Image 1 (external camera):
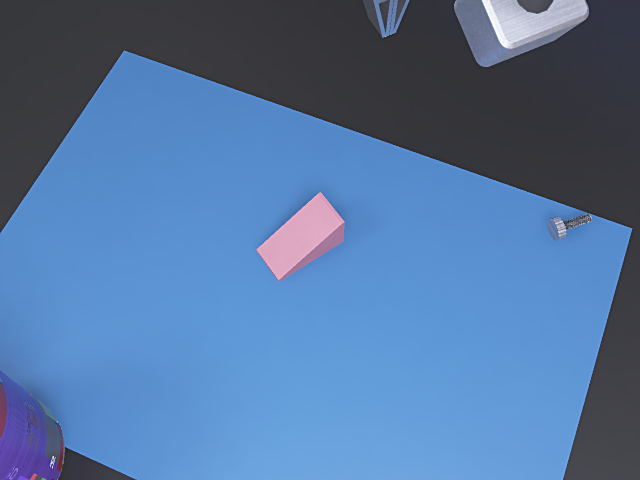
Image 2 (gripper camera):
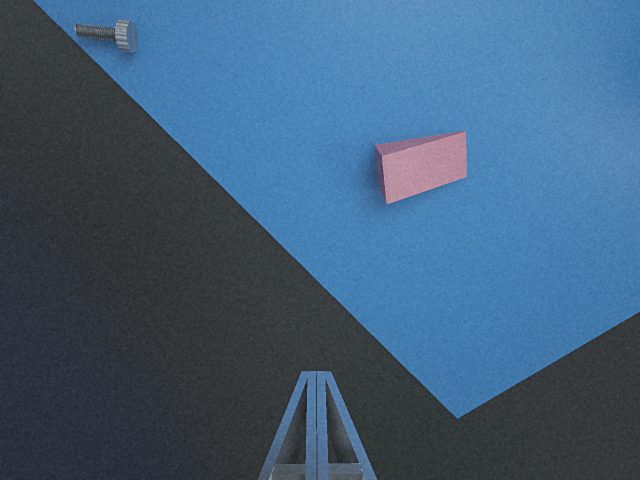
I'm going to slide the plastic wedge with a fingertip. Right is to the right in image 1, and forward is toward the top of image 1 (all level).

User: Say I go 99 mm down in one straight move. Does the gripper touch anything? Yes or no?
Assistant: No
